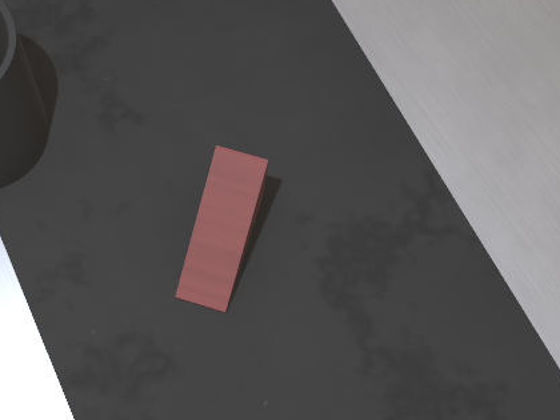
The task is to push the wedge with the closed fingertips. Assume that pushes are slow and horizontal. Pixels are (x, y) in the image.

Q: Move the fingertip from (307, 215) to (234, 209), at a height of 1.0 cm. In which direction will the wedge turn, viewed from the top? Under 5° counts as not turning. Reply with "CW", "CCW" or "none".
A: CCW
